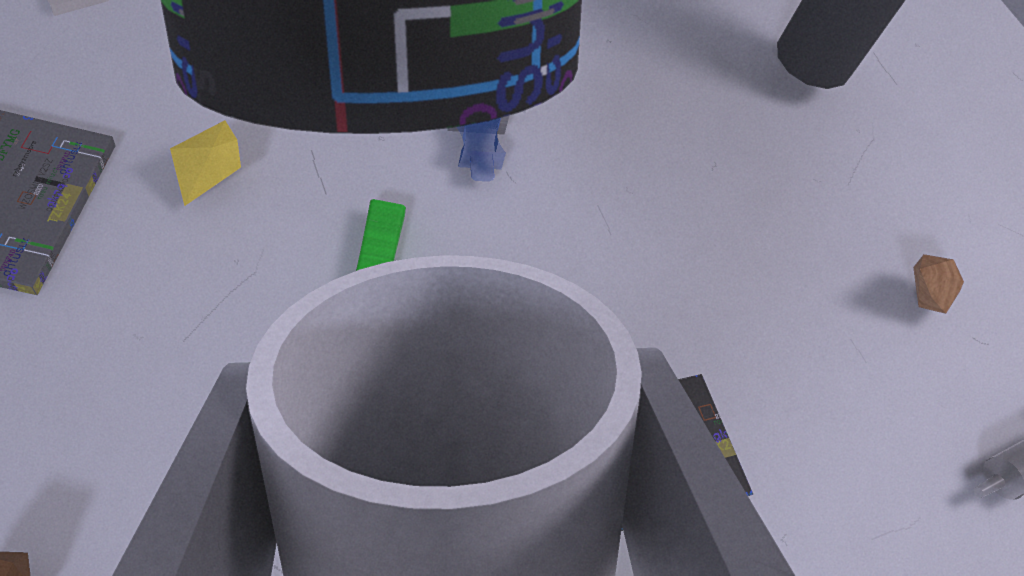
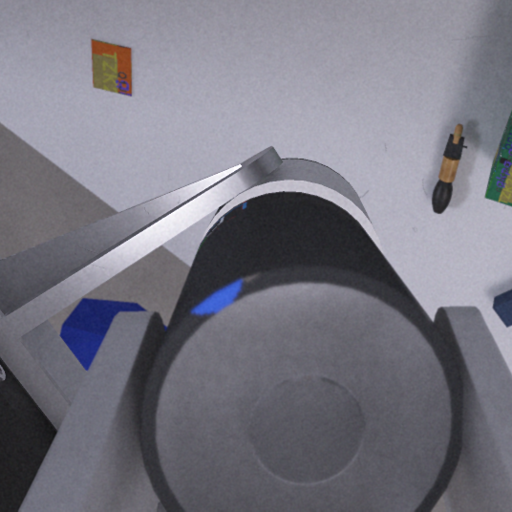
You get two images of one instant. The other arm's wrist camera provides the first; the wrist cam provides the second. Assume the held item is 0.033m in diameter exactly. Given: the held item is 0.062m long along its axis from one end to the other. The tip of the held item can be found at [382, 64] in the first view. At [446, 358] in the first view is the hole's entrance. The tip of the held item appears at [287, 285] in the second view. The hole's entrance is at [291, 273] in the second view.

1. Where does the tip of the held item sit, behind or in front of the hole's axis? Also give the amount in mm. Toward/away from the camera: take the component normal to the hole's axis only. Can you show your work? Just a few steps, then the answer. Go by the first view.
The first view: leading end at [382, 64], hole at [446, 358]
The second view: leading end at [287, 285], hole at [291, 273]
Let g be the gap along the axis, d the offset away from the first view's camera, and s the offset to the right in the first view
s ≈ -4.6 mm
In the first view it looks 25.0 mm out along the axis: 0.78 g + 0.63 d + 0.02 s = 25.0
In the second view it looks -0.6 mm across the axis (right is positive): 0.8 d + 0.59 s = -0.6
Solving: g = 30.0 mm, d = 2.6 mm
So: Behind, 2.6 mm

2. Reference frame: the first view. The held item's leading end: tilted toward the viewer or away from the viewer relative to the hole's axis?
Toward
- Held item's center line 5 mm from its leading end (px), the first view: [378, 4]
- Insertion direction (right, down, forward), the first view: [-0.02, 0.83, 0.56]
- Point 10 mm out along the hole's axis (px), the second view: [290, 286]
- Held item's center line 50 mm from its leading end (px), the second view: [301, 388]
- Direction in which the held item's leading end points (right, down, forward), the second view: [-0.13, -0.17, 0.98]
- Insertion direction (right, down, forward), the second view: [-0.09, -0.20, 0.98]
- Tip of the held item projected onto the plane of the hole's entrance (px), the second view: [289, 249]
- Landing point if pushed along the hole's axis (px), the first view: [401, 345]
